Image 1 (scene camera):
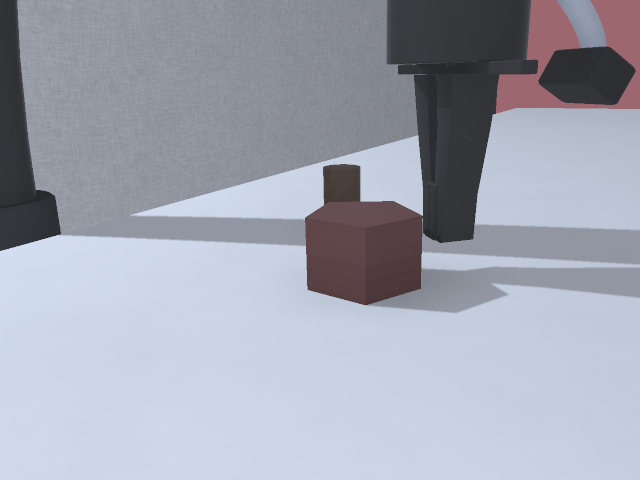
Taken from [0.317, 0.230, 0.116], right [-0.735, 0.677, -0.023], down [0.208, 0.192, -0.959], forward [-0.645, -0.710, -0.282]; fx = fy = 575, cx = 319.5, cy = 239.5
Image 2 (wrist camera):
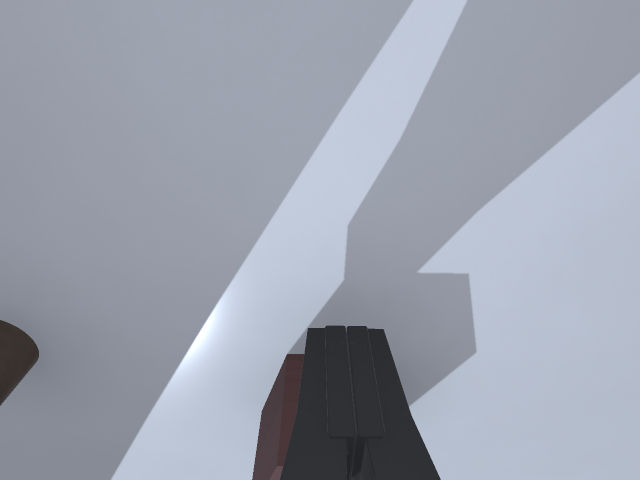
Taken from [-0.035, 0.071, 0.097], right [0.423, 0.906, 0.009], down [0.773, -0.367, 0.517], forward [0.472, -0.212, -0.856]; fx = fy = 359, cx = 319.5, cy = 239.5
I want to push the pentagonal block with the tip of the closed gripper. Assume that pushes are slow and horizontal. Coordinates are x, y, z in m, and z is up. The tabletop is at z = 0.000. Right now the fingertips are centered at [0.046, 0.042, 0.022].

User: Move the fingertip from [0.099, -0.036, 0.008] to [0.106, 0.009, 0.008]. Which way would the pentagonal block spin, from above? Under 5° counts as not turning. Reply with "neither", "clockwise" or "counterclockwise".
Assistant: counterclockwise
